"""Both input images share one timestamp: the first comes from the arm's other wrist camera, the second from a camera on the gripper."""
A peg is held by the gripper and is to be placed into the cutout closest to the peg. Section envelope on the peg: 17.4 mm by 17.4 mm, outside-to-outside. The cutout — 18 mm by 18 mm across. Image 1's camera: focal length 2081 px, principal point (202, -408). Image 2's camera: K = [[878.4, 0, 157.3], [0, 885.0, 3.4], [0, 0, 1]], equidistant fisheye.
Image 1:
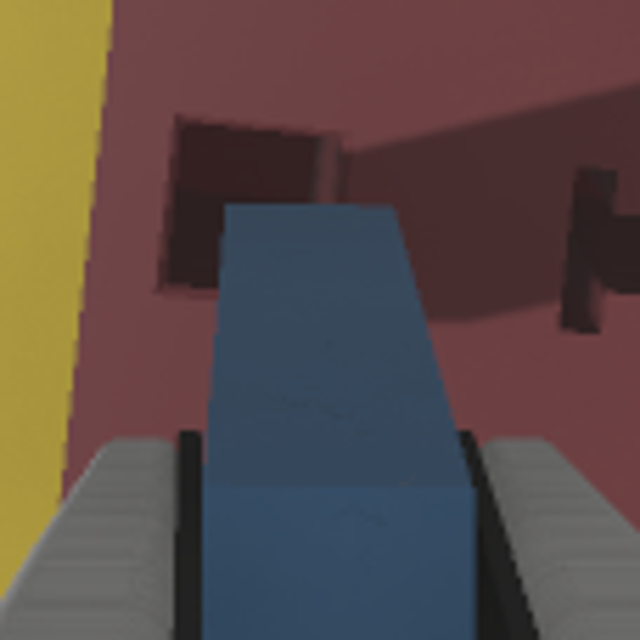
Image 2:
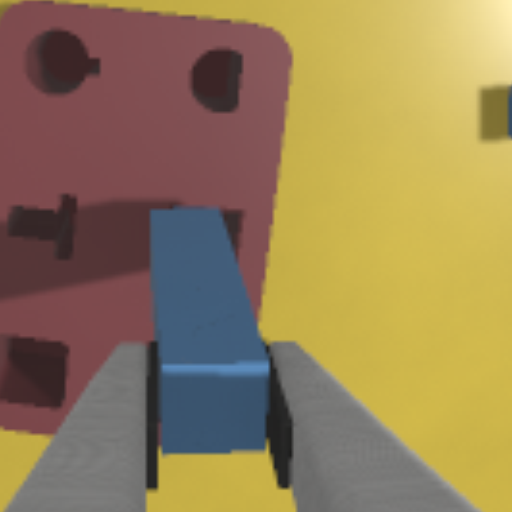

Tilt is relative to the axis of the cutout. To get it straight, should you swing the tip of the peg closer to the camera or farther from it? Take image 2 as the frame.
farther
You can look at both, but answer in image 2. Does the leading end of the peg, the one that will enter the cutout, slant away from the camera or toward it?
toward
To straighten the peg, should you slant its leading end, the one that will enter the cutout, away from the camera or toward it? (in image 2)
away
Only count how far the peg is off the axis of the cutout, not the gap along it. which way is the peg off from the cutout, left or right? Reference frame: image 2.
left
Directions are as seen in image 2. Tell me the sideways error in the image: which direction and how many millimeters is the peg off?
Left, 4.7 mm
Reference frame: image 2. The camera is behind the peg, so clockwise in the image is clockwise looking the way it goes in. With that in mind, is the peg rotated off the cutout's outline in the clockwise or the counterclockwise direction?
It's rotated off in the counterclockwise direction.
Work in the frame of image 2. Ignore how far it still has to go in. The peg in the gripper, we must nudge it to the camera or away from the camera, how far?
Away from the camera, 4.8 mm.
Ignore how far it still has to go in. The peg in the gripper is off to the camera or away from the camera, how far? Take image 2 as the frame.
To the camera, 4.8 mm.
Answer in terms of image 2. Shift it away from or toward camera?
Away
